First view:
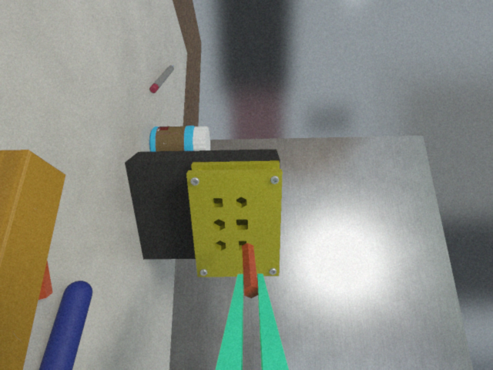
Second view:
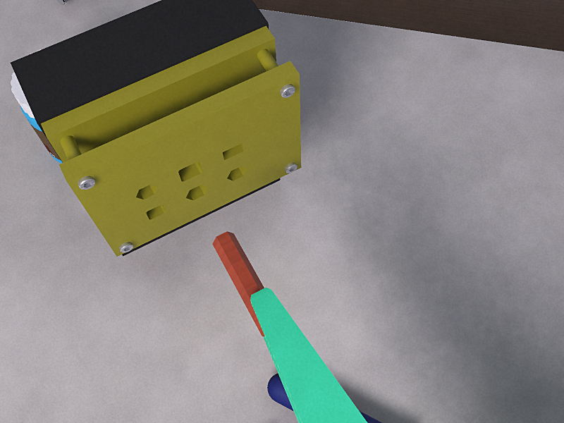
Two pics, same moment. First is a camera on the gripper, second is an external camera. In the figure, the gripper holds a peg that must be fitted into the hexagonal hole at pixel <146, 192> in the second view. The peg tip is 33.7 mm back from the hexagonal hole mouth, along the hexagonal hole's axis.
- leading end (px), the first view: (247, 248)
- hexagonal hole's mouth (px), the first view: (241, 202)
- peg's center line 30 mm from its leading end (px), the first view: (250, 280)
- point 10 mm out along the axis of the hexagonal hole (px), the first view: (241, 208)
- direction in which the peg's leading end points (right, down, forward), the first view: [-0.04, -0.39, 0.92]
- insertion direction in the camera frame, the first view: [0.01, -0.39, 0.92]
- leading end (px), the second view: (223, 238)
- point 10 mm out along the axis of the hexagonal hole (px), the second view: (157, 212)
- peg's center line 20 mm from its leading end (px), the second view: (247, 283)
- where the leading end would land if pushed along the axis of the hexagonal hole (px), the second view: (184, 168)
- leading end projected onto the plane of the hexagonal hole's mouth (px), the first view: (247, 222)

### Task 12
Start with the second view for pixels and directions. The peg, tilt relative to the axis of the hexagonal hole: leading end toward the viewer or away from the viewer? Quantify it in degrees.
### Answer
away, 2°

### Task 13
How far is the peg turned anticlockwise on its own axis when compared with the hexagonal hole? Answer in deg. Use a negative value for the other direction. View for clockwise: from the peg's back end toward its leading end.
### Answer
0

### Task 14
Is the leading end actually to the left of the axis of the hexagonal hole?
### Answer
no

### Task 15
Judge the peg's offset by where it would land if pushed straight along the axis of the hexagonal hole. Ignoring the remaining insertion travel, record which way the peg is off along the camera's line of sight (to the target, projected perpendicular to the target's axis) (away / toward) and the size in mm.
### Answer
Toward, 3.4 mm

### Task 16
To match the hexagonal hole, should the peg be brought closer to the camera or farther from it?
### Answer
Farther
